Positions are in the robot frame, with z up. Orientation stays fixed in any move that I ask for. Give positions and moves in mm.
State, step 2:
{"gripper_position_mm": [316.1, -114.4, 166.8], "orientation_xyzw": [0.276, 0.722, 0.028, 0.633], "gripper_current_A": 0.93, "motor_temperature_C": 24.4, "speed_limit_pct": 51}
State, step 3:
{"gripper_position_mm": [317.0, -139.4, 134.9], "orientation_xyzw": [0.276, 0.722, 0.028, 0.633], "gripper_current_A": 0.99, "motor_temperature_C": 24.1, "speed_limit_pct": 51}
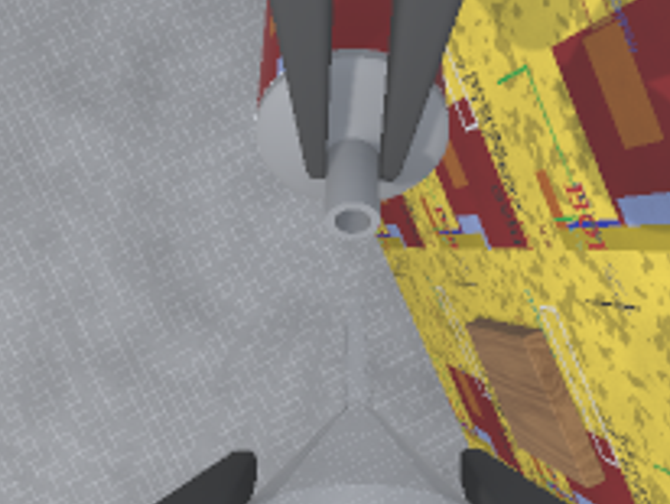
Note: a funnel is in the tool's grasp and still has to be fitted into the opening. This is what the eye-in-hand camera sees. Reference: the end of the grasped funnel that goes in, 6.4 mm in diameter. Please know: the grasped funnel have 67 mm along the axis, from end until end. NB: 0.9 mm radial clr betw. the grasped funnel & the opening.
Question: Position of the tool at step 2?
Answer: [316.1, -114.4, 166.8]
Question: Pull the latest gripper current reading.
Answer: 0.99 A
